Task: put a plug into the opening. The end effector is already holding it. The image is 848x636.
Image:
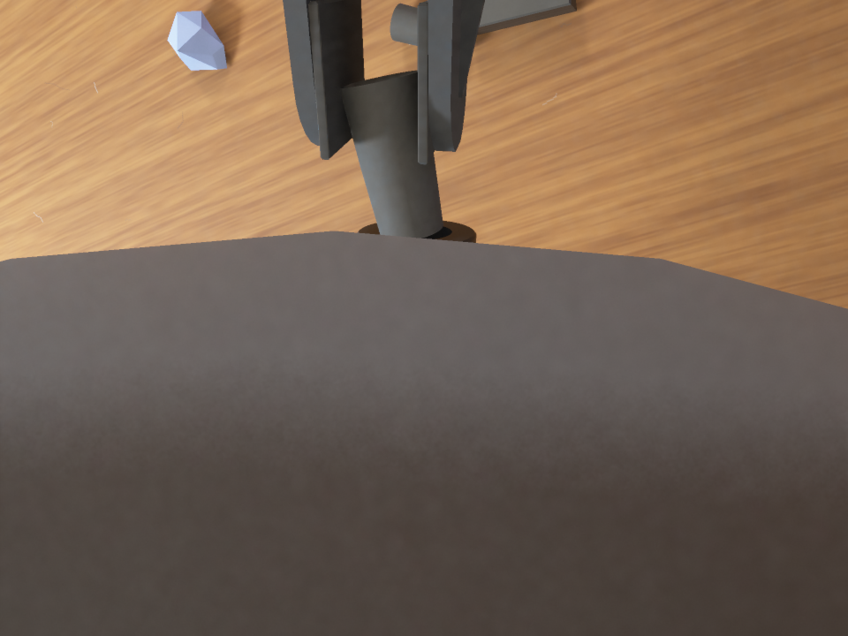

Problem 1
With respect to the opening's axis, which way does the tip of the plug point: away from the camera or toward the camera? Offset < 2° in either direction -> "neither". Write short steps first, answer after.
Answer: If it were straight, the plug would be seen about 77° from end-on
It's seen about 73° from end-on
Its tail end leans 77 - 73 = 4° toward the camera, so its tip points away from the camera
Answer: Away
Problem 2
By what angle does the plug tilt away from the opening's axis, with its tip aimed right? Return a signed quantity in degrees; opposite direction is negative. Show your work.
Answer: Tip at (412,230)
20 mm back along its center line: (387,113)
If it were straight, that would be at (411,110)
The difference has a component of 23.9 px left
At about 6.15 px/mm, that's 23.9 / 6.15 = 3.9 mm
Its tail end leans asin(3.9 / 20) = 11° that way, so its tip points right
Answer: +11
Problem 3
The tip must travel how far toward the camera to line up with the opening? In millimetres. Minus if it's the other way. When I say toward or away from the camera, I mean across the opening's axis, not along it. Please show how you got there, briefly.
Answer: Tip at (412,230), opening at (416,231)
Gap along the axis ≈ 1.3 mm
Pushed straight in, it lands at (412,238)
Its miss has a component of 6.6 px toward the camera
Scale that way ≈ 1.33 px/mm
Offset = 6.6 / 1.33 = 5.0 mm
Answer: -5.0
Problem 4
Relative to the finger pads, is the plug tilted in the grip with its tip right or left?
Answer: Right
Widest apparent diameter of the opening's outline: 71 px
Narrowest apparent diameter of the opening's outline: 17 px
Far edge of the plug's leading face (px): (411,222)
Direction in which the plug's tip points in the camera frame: [0.19, 0.89, 0.42]
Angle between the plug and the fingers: 12°
